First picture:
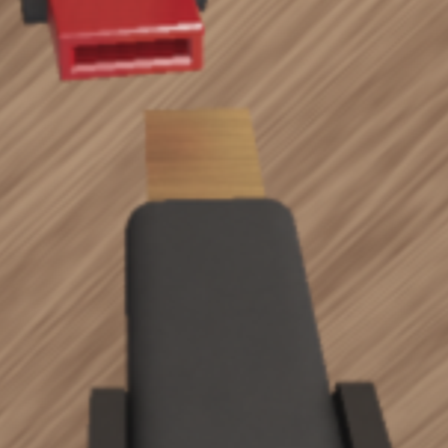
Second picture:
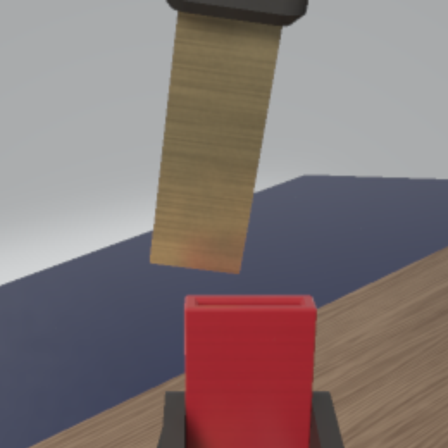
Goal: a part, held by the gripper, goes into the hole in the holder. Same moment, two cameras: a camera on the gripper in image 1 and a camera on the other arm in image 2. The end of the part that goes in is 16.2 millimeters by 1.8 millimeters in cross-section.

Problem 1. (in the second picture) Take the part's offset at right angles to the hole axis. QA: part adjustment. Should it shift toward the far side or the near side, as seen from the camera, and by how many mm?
Near side, 8.5 mm
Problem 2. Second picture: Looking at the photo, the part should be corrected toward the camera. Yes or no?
Yes
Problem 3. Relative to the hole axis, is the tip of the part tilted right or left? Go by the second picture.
left
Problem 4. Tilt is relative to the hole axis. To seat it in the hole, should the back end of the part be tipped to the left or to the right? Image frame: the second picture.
left
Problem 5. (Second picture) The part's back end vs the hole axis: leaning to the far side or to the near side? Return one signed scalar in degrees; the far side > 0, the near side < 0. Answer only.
-10
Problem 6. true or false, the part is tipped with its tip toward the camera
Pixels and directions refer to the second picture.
false
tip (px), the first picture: (196, 111)
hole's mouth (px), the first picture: (131, 54)
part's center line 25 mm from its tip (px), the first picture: (203, 179)
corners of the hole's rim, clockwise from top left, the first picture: (73, 49), (189, 40), (188, 59), (74, 68)
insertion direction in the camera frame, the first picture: [-0.16, -0.67, 0.72]
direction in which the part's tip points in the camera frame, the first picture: [-0.03, -0.54, 0.84]
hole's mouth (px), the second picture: (249, 301)
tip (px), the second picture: (194, 267)
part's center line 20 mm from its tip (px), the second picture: (210, 158)
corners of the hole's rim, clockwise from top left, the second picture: (198, 298), (300, 298), (302, 304), (198, 304)
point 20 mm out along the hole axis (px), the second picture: (252, 183)
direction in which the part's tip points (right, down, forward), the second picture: [-0.13, 0.82, 0.56]
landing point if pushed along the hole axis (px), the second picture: (194, 286)
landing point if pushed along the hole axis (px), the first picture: (192, 99)
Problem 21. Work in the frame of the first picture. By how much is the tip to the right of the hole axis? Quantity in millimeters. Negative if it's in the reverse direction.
7.0
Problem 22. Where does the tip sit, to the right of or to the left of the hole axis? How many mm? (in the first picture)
right, 7.0 mm
